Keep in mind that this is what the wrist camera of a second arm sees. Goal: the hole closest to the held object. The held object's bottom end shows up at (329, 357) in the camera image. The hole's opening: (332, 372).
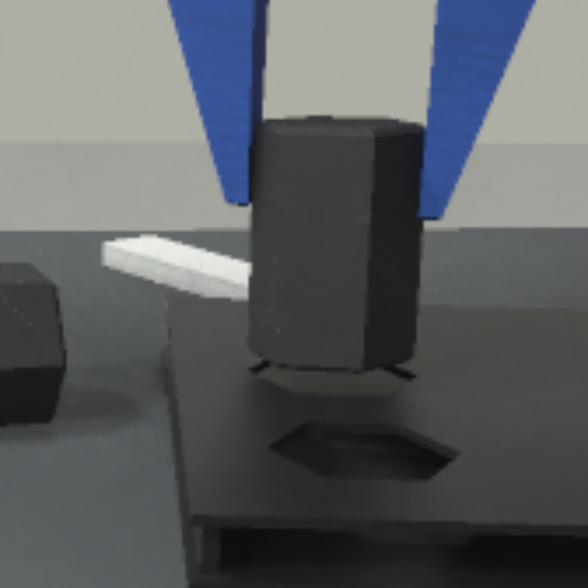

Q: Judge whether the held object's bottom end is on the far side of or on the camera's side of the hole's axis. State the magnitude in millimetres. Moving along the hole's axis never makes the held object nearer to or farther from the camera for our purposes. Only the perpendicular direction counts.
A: Can't tell exactly from this view: probably between 6.0 mm to the camera's side and 5.0 mm to the far side. I'd look again from closer, or from another side.

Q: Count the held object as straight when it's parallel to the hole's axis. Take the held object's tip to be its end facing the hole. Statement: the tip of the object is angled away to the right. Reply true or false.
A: true

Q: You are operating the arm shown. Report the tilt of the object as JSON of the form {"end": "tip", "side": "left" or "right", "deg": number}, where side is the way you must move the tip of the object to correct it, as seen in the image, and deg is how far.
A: {"end": "tip", "side": "left", "deg": 2}

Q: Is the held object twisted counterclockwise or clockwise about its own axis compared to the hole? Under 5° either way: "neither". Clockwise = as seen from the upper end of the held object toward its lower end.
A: clockwise

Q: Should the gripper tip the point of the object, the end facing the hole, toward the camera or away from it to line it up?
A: Away from it

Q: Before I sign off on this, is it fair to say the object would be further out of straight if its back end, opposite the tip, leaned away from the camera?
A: Yes
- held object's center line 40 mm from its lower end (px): (339, 147)
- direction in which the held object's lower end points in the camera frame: [0.00, 0.93, 0.36]
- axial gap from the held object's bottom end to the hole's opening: 2.8 mm
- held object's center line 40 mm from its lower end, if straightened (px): (347, 149)
